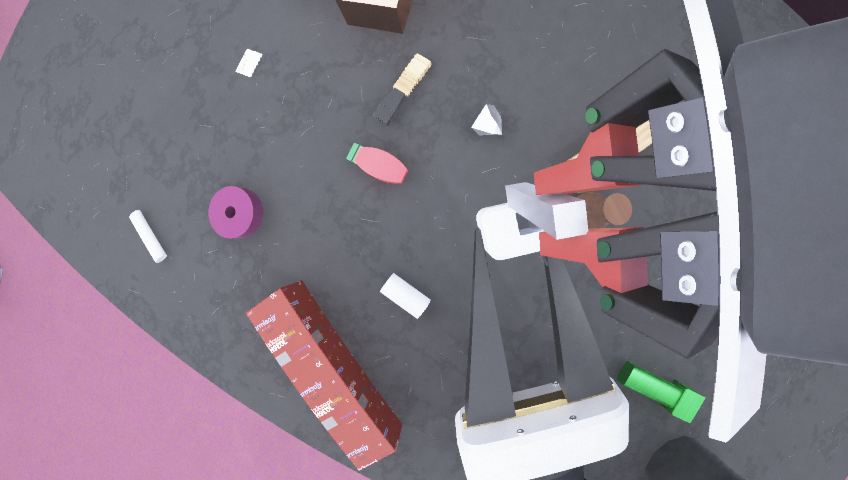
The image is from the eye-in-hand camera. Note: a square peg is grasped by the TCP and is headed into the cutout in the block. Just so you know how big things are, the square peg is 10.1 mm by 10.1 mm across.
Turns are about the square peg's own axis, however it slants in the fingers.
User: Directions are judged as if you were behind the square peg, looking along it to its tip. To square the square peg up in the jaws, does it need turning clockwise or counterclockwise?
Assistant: clockwise
